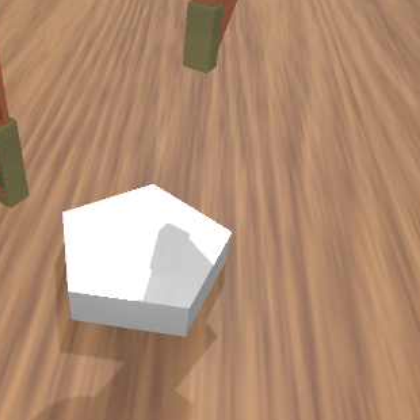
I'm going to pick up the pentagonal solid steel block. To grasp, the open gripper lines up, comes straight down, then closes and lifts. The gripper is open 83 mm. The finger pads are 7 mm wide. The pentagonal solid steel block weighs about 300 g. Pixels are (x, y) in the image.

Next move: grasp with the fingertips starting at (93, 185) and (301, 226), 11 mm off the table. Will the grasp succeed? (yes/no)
no
